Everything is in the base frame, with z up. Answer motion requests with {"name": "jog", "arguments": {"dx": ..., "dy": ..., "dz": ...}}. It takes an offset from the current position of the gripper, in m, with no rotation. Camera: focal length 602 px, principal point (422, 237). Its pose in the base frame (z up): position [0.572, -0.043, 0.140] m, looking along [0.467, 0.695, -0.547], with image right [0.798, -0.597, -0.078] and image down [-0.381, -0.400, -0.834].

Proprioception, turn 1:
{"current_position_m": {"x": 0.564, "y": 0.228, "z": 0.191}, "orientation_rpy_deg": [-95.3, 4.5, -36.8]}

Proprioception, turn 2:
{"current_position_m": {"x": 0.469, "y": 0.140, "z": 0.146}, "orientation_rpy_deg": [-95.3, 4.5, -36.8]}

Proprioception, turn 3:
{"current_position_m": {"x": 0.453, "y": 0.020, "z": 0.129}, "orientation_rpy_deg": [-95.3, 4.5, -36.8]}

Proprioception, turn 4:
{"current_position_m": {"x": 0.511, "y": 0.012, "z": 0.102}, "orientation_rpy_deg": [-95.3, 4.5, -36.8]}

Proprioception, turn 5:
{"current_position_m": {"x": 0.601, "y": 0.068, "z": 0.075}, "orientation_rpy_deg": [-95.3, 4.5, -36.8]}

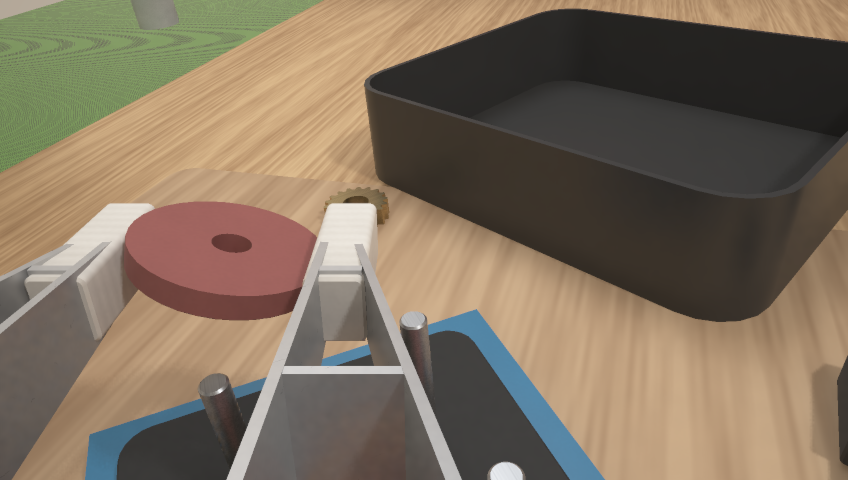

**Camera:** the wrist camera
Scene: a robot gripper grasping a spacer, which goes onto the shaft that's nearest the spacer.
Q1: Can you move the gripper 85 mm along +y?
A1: {"name": "jog", "arguments": {"dx": 0.000, "dy": 0.085, "dz": 0.000}}
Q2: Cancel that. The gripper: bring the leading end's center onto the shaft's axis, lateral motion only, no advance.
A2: {"name": "jog", "arguments": {"dx": -0.011, "dy": -0.005, "dz": 0.000}}
